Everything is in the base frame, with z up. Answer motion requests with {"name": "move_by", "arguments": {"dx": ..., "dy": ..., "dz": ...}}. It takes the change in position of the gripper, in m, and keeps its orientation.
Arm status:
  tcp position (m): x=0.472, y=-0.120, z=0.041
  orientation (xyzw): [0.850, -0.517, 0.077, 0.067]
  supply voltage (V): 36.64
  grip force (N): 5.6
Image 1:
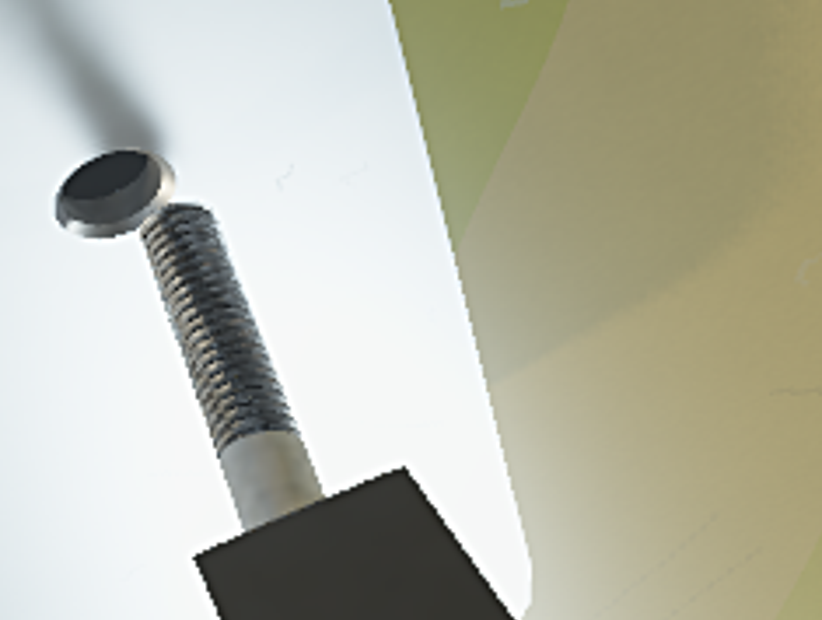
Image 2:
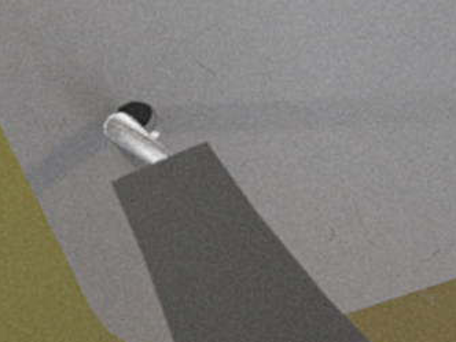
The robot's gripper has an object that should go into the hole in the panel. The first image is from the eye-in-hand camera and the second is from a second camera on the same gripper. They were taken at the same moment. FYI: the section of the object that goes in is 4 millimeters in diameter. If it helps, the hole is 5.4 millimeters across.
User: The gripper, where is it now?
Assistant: x=0.472, y=-0.120, z=0.041
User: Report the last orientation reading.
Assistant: [0.850, -0.517, 0.077, 0.067]
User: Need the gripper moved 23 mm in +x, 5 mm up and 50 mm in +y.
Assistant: {"name": "move_by", "arguments": {"dx": 0.023, "dy": 0.050, "dz": 0.005}}
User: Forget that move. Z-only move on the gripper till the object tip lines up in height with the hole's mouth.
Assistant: {"name": "move_by", "arguments": {"dx": 0.000, "dy": 0.000, "dz": -0.002}}
